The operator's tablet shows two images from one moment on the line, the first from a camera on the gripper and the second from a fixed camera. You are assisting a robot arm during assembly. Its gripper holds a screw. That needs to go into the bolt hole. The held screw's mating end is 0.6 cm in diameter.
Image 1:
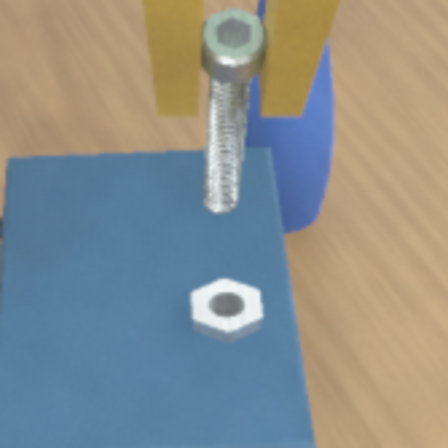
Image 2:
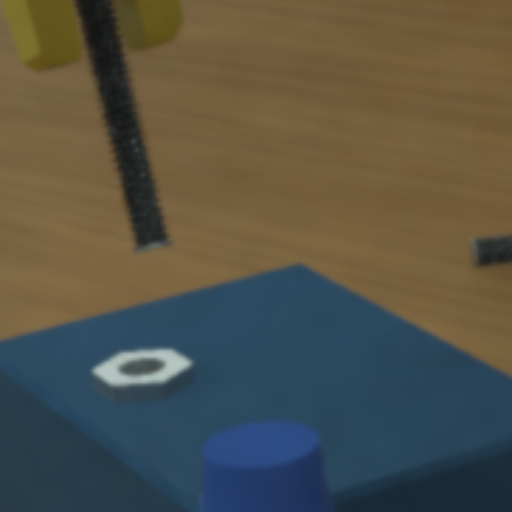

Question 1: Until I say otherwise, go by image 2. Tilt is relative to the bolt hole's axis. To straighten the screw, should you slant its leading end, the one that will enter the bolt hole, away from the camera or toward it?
away
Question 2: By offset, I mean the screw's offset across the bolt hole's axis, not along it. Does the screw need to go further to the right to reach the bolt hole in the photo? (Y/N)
N
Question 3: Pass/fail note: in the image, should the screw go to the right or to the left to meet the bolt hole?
To the left
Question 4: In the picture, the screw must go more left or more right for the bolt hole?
More left
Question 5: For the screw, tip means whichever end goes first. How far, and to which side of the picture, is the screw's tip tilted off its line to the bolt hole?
8° to the right
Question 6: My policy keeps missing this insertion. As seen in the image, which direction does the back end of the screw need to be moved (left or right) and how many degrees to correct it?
Right, 8 degrees
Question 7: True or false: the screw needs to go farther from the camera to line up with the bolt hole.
True
